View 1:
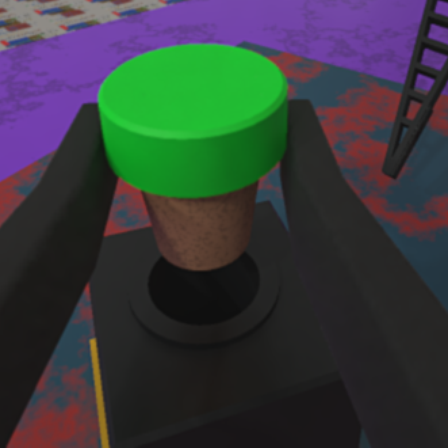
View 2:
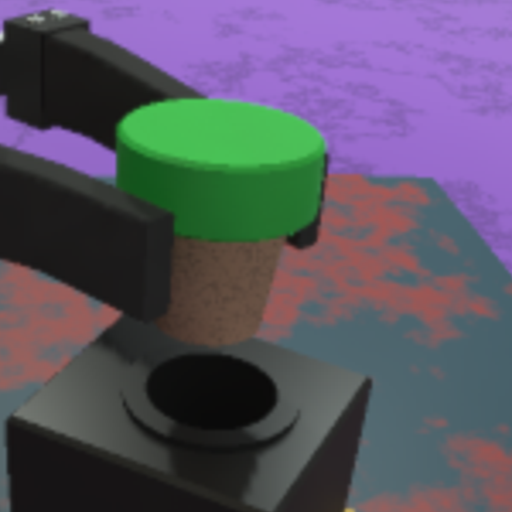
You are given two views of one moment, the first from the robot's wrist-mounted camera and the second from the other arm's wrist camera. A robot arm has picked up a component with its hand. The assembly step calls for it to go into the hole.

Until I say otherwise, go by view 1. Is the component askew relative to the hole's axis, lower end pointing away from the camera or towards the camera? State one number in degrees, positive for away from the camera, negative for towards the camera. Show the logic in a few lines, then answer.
If it were straight, the component would be seen about 48° from end-on
It's seen about 47° from end-on
Its rear end leans 48 - 47 = 1° towards the camera, so its lower end points away from the camera
Final answer: 1
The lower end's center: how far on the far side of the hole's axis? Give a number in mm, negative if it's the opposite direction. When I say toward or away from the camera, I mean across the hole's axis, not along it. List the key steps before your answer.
View 1: lower end at (203, 234), hole at (204, 278)
View 2: lower end at (206, 317), hole at (212, 389)
Let g be the gap along the axis, d the offset away from view 1's camera, and s the offset to the right in view 1
s ≈ 0.2 mm
In view 1 it looks 10.0 mm out along the axis: 0.7 g + 0.71 d = 10.0
In view 2 it looks 15.0 mm out along the axis: 0.81 g - 0.35 d - 0.46 s = 15.0
Solving: g = 17.3 mm, d = -3.0 mm
Final answer: -3.0
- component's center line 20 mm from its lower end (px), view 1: (199, 167)
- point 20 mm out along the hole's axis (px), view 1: (202, 217)
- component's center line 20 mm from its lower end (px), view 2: (213, 232)
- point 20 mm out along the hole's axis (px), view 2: (219, 311)
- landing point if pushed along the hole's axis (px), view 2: (201, 384)
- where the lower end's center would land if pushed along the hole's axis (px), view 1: (205, 287)
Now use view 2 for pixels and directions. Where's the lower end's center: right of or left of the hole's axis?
left
